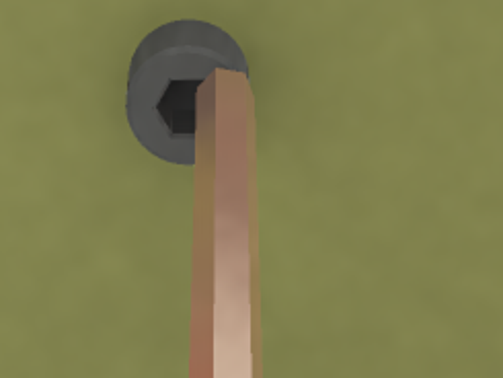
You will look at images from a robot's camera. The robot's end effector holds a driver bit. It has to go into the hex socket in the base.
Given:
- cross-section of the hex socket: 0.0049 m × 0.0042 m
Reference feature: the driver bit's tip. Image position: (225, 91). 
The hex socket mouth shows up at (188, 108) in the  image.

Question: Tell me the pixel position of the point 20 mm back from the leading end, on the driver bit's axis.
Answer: (225, 238)

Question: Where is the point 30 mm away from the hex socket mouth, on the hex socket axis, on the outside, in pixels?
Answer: (185, 297)

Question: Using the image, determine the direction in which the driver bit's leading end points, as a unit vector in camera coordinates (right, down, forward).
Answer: [0.00, -0.65, 0.76]

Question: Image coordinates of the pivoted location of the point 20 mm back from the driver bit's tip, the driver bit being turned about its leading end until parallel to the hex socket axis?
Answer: (229, 206)

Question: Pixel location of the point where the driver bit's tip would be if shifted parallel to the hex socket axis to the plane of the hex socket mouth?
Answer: (225, 90)

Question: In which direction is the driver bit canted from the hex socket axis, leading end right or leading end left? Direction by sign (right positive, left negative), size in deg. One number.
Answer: 1

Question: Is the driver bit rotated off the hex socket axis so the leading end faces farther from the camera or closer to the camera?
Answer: closer

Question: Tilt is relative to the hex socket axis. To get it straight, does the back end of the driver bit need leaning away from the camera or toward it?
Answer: Toward the camera

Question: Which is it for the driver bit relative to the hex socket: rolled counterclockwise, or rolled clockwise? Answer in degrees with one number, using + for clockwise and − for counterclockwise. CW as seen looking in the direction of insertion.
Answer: 11

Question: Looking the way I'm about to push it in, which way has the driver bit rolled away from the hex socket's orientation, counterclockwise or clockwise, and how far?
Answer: Clockwise, 11°.

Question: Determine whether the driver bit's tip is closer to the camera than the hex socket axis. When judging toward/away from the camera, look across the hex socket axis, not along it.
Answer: yes

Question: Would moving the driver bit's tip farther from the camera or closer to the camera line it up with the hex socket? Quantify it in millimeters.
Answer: 1 mm farther
